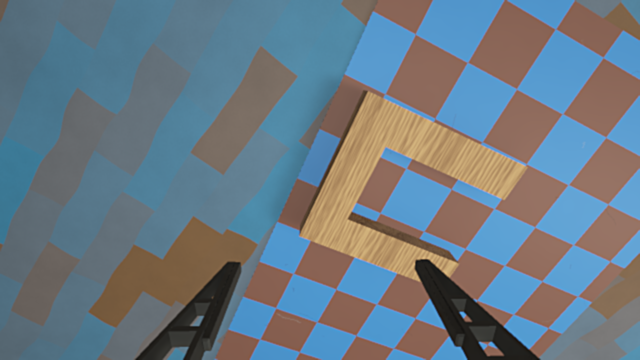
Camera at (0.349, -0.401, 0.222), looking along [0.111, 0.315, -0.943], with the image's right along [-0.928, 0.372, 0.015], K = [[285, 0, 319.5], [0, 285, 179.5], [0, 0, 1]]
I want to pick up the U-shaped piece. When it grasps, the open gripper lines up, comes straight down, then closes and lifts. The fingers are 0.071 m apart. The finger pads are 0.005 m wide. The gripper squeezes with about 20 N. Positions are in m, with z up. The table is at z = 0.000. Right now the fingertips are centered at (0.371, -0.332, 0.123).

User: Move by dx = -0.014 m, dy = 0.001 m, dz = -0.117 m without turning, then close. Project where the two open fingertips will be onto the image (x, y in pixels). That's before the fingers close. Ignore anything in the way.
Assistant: (294, 169) and (383, 168)

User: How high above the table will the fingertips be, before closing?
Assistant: 0.006 m

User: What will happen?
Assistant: It's held firmly, and lifts cleanly.
